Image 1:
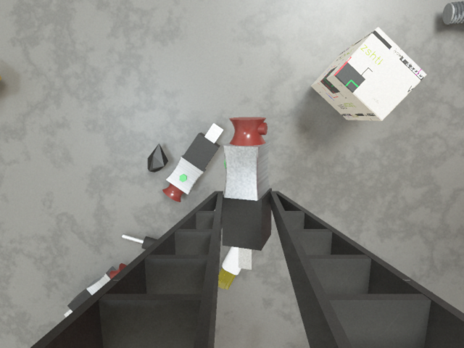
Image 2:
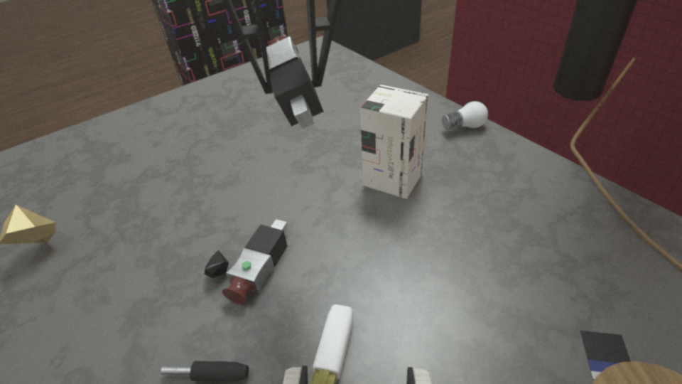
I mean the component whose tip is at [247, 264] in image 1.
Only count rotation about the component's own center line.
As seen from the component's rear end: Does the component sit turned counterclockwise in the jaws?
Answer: no

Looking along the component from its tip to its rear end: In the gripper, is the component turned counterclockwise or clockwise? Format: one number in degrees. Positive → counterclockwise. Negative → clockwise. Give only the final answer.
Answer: +19.1

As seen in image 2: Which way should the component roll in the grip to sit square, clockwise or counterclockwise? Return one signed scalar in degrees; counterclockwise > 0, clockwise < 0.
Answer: -19.1

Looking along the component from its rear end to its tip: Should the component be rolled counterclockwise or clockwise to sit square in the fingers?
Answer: counterclockwise
